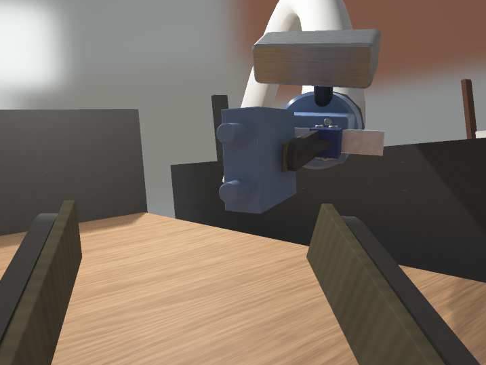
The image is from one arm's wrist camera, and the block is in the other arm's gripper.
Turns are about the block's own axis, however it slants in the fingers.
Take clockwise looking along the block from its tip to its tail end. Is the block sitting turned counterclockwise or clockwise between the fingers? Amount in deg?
5° counterclockwise

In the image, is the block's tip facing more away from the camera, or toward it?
toward
